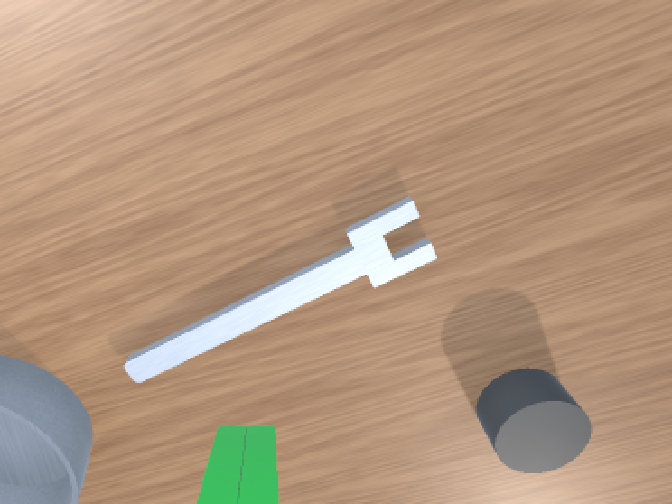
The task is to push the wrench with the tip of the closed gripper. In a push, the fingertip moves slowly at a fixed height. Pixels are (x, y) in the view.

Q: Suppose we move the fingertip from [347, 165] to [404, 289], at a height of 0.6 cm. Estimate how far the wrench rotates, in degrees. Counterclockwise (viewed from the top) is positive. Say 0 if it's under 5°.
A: -24
